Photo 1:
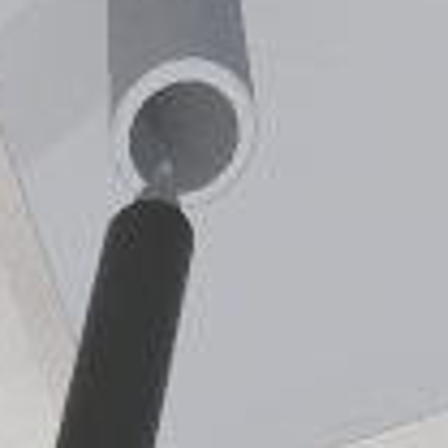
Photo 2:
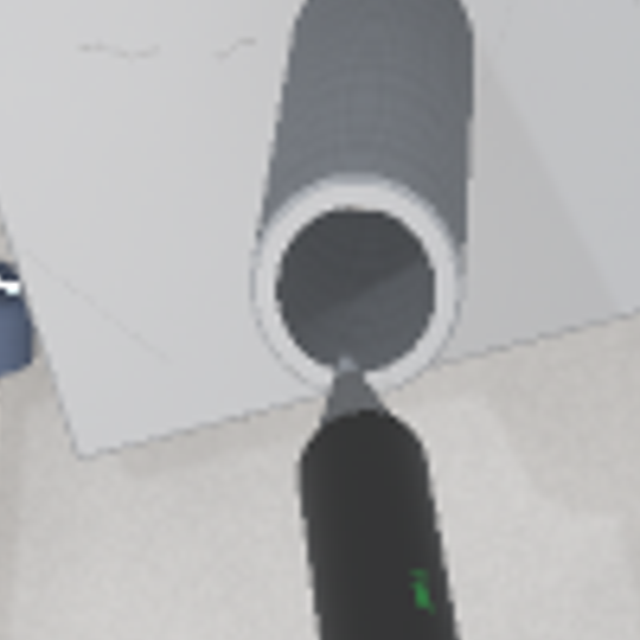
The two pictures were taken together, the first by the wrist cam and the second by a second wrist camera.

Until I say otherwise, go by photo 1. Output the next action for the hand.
Tilt the held pen's rear end 8.7° right and 7.2° closer to the camera, pivoting on its leading end. Move the held pen 1.7 mm right. Then guide it straight in.
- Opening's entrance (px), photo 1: [183, 137]
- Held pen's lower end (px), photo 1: [165, 165]
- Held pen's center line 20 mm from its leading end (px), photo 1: [137, 295]
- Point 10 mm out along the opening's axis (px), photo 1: [187, 182]
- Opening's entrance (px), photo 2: [356, 291]
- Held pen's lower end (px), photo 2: [345, 361]
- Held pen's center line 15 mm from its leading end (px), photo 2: [367, 500]
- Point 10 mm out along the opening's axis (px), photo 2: [348, 355]
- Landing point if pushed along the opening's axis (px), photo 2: [349, 320]
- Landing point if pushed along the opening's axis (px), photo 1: [164, 136]

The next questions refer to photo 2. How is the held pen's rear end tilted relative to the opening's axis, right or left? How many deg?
8.4° right

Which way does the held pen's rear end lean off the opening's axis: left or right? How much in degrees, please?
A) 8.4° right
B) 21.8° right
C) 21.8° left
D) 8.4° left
A
